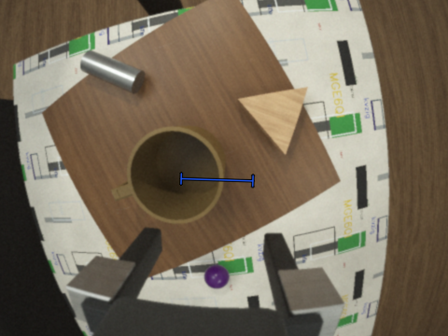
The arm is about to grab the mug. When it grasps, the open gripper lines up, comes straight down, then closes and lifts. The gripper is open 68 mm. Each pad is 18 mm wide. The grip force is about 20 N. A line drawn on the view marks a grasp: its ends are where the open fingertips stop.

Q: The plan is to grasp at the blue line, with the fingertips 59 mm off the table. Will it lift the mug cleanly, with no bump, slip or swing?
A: Yes
